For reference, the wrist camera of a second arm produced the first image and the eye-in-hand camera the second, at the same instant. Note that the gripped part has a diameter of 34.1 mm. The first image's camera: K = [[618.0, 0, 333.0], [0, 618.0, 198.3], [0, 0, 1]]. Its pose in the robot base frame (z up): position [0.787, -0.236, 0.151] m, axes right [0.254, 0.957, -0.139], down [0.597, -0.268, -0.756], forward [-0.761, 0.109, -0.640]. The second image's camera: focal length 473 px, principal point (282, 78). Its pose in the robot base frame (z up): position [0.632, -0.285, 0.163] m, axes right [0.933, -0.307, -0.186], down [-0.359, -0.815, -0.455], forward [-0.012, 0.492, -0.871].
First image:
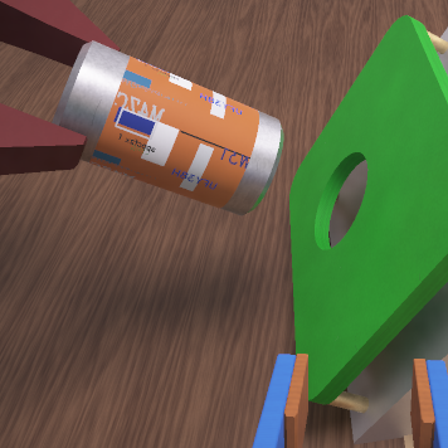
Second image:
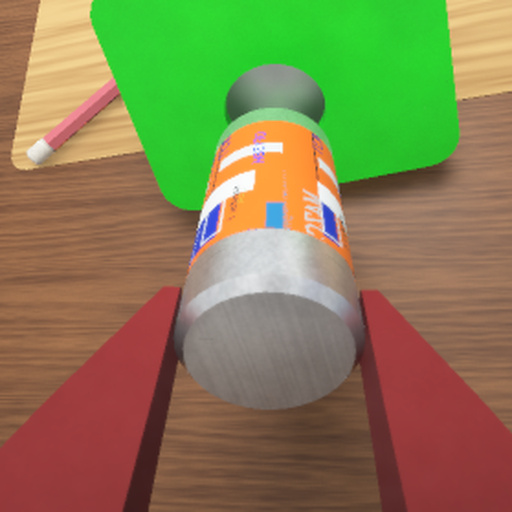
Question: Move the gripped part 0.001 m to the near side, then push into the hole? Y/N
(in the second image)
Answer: No. That move goes the wrong way. Shift the gripped part 0.001 m to the far side. Then slide it straight in.

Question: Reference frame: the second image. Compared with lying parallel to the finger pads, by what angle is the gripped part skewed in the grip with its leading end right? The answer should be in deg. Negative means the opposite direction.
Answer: 0
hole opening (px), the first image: (339, 200)
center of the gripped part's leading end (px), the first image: (263, 168)
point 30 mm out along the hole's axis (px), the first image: (262, 169)
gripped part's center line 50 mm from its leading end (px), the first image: (112, 110)
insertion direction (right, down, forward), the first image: [0.86, 0.34, 0.37]
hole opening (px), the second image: (275, 111)
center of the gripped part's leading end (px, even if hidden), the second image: (274, 155)
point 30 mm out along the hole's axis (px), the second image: (273, 157)
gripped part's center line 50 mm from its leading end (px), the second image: (270, 291)
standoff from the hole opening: 0.030 m
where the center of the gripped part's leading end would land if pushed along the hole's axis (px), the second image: (275, 109)
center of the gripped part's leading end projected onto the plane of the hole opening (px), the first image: (340, 199)
